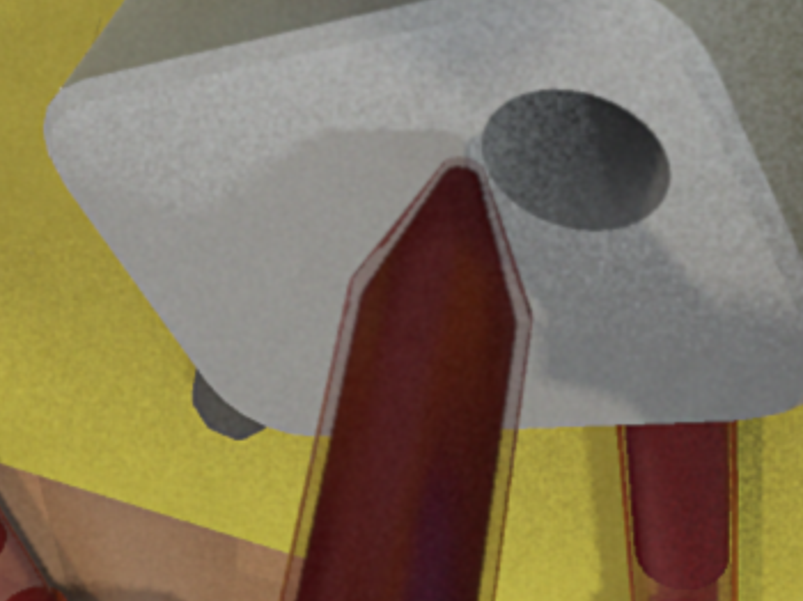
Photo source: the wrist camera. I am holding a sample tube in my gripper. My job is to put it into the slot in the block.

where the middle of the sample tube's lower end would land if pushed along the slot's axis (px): (475, 138)
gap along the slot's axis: 4.3 mm
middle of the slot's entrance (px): (573, 162)
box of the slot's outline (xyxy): [481, 89, 670, 231]
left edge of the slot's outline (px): (483, 129)
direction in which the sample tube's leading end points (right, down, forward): [0.23, -0.77, 0.59]
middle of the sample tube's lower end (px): (463, 169)
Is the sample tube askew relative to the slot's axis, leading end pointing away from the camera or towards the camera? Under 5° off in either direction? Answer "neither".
towards
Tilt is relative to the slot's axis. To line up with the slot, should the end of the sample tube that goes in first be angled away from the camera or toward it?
away
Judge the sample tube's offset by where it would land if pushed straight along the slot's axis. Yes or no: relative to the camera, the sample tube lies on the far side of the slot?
Yes
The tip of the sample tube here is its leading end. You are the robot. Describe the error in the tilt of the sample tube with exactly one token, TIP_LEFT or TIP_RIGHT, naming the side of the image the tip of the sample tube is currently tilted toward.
TIP_LEFT
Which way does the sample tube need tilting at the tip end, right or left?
Right
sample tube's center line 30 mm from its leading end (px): (409, 475)
